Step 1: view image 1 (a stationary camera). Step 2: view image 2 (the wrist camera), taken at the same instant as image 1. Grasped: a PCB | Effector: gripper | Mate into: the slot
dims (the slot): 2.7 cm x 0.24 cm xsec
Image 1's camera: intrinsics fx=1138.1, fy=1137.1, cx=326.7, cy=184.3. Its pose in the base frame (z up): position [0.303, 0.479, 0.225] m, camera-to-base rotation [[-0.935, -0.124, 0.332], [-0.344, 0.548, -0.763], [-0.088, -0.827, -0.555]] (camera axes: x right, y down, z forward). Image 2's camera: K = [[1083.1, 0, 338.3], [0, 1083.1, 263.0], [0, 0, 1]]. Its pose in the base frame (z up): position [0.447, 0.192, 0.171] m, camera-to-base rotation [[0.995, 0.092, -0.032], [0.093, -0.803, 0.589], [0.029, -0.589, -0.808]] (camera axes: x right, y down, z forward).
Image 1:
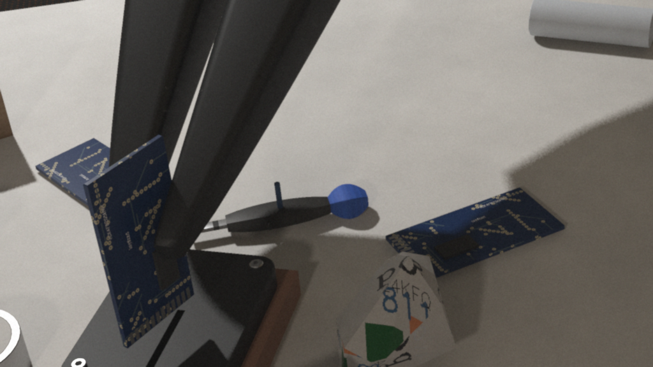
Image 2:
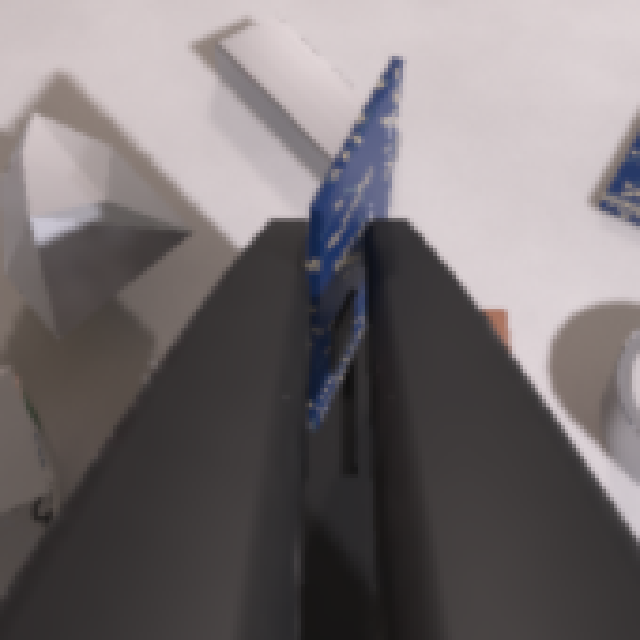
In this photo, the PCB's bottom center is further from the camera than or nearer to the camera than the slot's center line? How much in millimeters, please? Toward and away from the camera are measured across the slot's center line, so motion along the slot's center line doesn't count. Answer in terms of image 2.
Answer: 1.5 mm further
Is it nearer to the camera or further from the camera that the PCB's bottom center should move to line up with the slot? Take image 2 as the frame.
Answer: nearer
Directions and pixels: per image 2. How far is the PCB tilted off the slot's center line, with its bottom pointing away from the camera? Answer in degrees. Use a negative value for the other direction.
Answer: 0
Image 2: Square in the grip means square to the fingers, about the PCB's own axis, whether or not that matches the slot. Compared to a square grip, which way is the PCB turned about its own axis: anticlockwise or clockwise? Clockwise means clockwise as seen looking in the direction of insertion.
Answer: clockwise
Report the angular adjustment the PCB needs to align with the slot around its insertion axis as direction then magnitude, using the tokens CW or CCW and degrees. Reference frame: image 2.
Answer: CCW 22
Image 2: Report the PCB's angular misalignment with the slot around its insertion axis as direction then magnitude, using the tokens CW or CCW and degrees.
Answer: CW 22
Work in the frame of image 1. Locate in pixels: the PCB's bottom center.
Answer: (159, 320)
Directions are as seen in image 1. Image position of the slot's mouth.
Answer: (164, 341)
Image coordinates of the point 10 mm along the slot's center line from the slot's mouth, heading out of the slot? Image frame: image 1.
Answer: (158, 313)
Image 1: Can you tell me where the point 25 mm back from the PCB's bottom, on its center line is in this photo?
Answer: (143, 247)
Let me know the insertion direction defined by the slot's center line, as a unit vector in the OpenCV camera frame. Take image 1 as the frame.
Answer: [0.09, 0.83, 0.55]
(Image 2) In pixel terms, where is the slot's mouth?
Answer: (348, 398)
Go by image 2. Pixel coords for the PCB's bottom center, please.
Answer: (344, 361)
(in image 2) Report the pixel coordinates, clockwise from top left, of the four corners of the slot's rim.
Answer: (340, 328), (355, 328), (356, 476), (341, 475)
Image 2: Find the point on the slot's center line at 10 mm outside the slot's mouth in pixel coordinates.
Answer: (350, 366)
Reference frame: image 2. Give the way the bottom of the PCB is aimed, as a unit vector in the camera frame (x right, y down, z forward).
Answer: [-0.03, 0.59, 0.81]
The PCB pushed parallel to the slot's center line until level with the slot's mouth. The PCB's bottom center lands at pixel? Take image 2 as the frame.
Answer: (342, 390)
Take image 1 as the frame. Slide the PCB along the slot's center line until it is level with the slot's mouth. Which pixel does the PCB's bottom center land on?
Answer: (165, 345)
